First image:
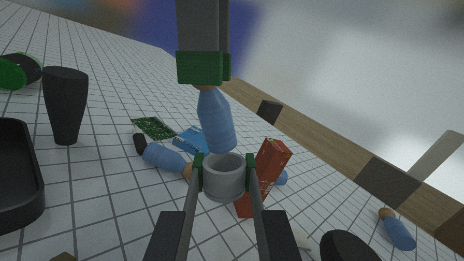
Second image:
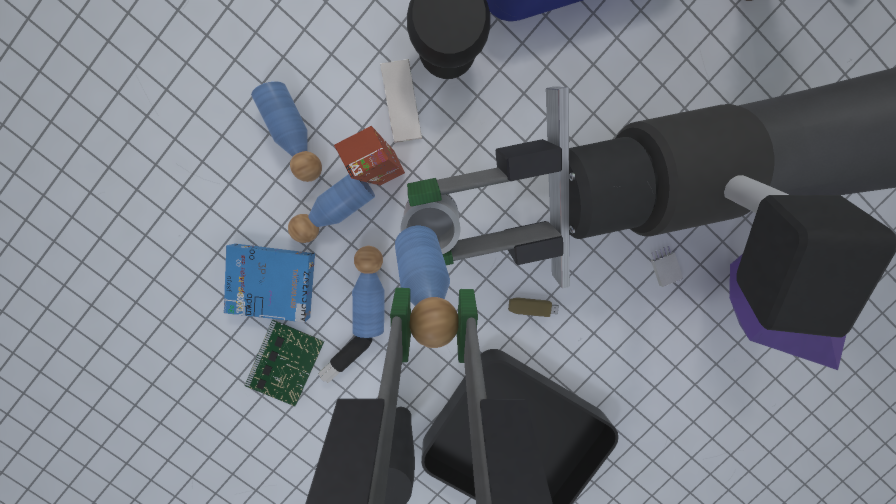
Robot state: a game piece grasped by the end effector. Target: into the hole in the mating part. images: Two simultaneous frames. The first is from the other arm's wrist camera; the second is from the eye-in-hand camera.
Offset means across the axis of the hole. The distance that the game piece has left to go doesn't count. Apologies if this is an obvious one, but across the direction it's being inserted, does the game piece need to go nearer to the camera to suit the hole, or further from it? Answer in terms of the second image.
nearer
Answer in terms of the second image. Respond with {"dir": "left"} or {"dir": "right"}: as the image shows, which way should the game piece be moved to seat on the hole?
{"dir": "right"}
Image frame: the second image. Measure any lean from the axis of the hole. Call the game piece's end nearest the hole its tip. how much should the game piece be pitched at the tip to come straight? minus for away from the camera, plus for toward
-10°
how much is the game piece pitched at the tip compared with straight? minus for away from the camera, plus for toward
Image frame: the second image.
+10°
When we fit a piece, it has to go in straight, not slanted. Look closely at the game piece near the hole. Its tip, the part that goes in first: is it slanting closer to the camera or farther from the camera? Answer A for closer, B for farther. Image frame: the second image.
A
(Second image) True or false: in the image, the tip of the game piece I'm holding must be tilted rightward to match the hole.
True
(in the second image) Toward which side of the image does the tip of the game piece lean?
Left
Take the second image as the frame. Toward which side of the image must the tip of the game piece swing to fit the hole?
Right
